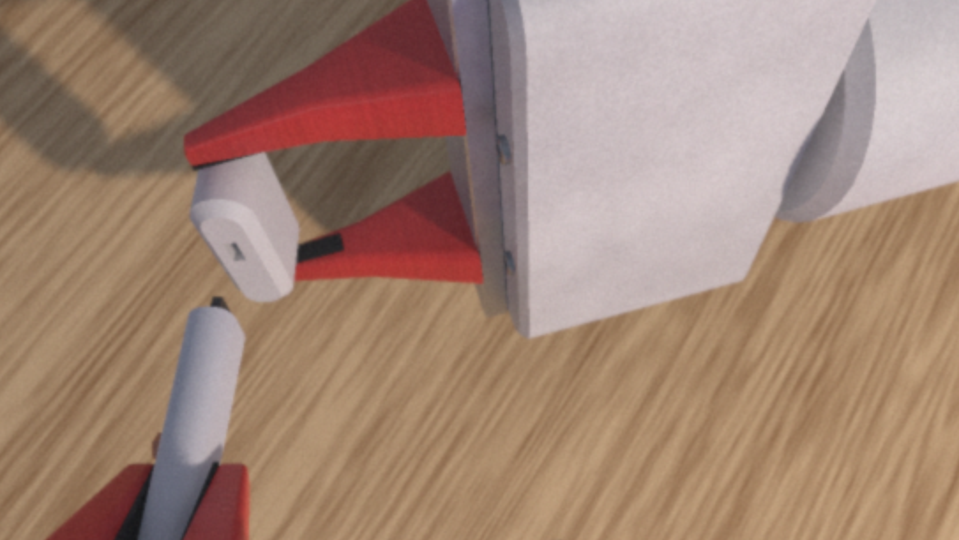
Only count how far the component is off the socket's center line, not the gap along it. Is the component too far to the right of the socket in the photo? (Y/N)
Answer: N

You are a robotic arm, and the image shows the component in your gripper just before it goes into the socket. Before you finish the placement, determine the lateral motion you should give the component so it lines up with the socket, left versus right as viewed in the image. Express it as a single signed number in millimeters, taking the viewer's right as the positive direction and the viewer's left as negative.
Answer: +0.8 mm

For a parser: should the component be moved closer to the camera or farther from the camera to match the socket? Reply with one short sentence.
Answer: It should be moved farther from the camera.

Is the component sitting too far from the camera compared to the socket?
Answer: No

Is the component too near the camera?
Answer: Yes

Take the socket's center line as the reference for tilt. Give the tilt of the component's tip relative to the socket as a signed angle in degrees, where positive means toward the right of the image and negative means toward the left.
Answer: +2°

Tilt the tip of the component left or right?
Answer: Left

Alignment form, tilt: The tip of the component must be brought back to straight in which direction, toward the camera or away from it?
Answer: The tip must be brought back 4° toward the camera.
